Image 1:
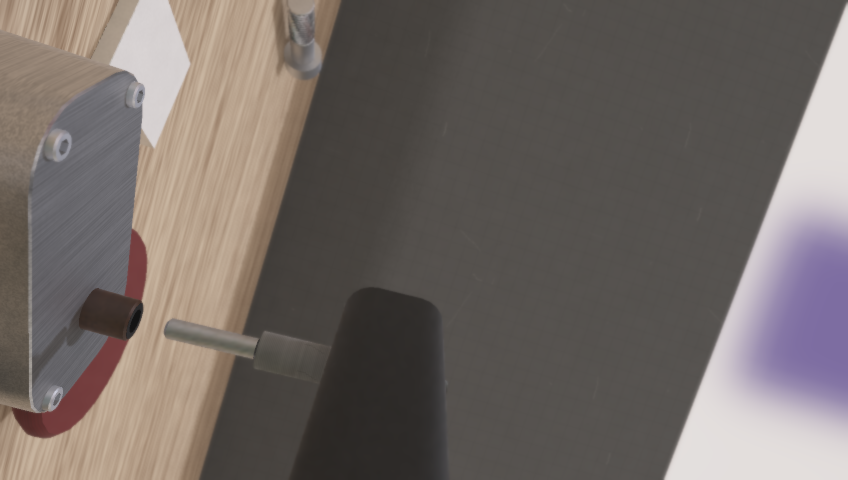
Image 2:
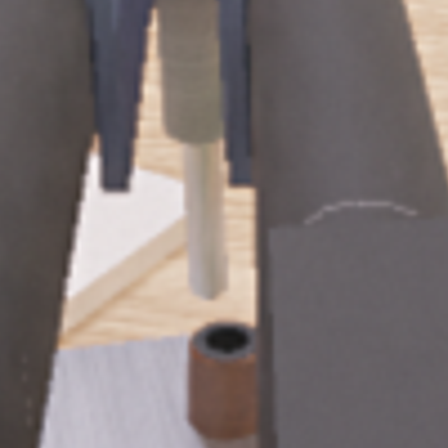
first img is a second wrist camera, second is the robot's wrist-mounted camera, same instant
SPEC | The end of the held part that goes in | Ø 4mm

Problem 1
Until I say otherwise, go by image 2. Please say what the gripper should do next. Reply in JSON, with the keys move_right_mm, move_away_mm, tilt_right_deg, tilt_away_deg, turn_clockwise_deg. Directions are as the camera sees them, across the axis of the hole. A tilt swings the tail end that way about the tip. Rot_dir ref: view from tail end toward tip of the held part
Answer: {"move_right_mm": 1.8, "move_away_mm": 2.2, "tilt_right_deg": 3, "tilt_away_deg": 1, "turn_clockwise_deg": 0}
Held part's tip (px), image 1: x=166, y=327
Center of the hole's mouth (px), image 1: x=134, y=320
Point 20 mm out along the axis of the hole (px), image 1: x=236, y=349
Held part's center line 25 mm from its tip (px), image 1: x=295, y=358
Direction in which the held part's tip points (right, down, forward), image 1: [-0.97, -0.25, -0.08]
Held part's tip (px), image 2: x=209, y=292
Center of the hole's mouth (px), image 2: x=227, y=340
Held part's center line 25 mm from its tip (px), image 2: x=196, y=60
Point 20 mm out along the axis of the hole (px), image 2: x=228, y=158
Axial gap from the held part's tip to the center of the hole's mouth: 6.7 mm
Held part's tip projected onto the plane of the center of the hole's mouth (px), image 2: x=209, y=352
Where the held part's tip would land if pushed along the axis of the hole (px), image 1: x=131, y=317
